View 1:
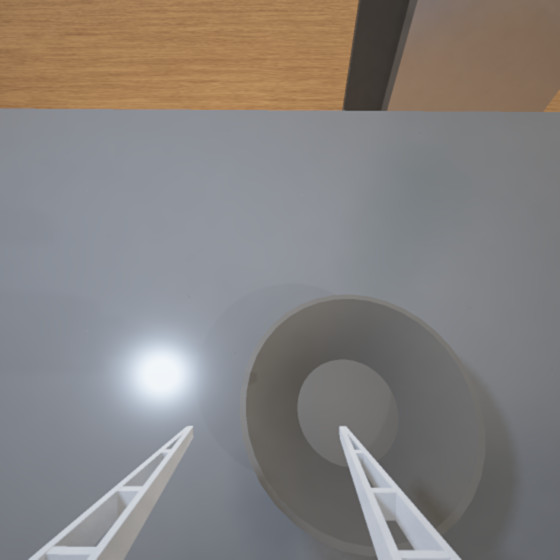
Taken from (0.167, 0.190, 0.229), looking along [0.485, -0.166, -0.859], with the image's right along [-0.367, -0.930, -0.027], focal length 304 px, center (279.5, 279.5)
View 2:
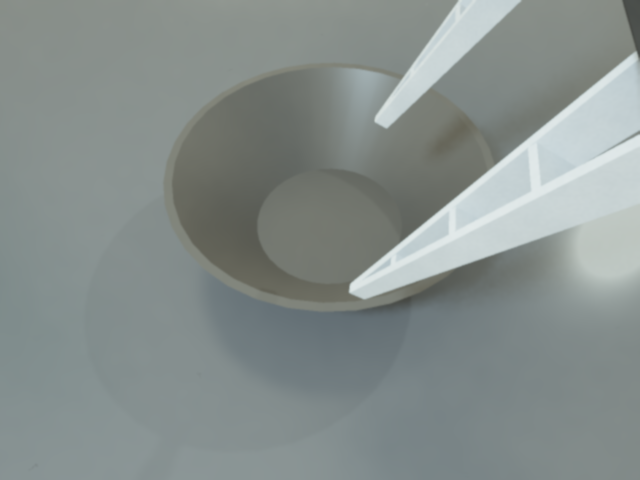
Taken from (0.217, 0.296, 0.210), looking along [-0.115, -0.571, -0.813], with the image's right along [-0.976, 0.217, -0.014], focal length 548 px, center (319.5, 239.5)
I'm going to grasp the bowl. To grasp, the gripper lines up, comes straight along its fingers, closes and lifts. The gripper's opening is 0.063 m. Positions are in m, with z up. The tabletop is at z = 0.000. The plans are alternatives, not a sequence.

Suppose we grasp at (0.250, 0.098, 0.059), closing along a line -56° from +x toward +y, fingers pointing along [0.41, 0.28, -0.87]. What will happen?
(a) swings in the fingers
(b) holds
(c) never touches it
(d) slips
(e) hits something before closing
c

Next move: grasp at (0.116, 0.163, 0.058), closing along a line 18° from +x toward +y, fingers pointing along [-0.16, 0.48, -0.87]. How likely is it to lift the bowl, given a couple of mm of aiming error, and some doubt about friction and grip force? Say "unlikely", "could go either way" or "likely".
unlikely
